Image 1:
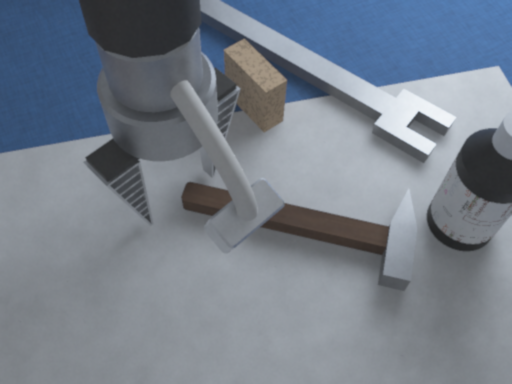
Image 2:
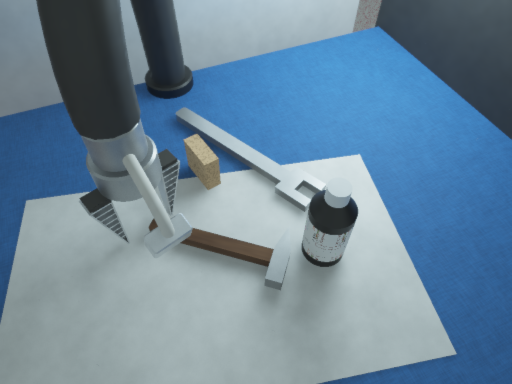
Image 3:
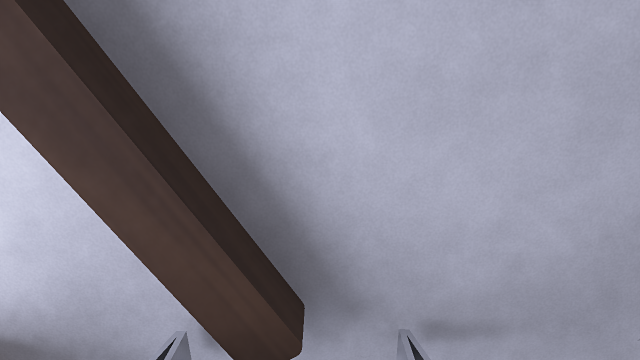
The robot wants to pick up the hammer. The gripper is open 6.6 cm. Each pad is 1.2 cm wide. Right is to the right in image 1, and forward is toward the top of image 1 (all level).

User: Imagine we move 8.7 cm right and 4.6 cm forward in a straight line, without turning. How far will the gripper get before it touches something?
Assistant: About 3.1 cm
